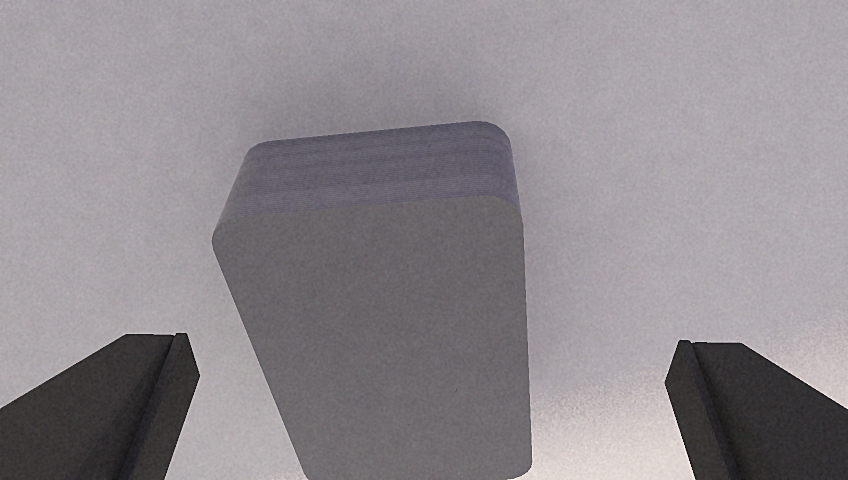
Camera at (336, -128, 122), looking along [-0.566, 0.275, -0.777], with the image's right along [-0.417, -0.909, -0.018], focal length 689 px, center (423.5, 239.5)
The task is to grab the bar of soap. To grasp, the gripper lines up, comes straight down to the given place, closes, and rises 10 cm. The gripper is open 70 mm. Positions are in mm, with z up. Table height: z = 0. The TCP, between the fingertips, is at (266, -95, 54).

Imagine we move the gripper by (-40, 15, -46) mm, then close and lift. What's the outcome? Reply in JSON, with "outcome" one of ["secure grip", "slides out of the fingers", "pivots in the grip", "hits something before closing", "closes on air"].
{"outcome": "hits something before closing"}
